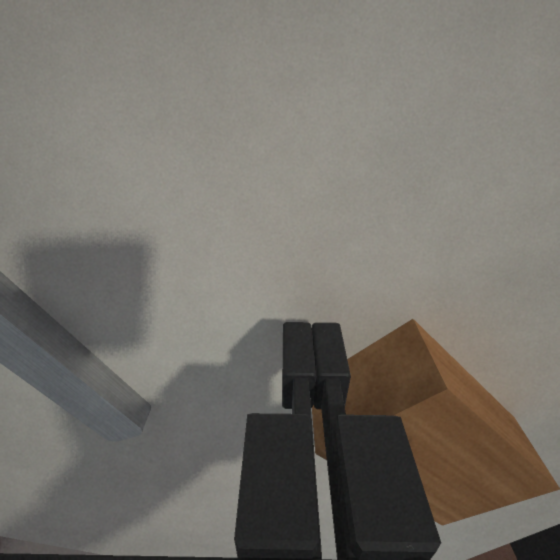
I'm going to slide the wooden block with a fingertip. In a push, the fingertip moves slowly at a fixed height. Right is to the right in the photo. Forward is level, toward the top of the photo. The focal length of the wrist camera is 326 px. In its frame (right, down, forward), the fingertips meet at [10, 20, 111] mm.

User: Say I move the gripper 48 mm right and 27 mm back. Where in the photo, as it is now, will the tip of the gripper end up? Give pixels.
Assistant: [431, 390]

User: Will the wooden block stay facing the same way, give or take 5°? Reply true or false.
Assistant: false
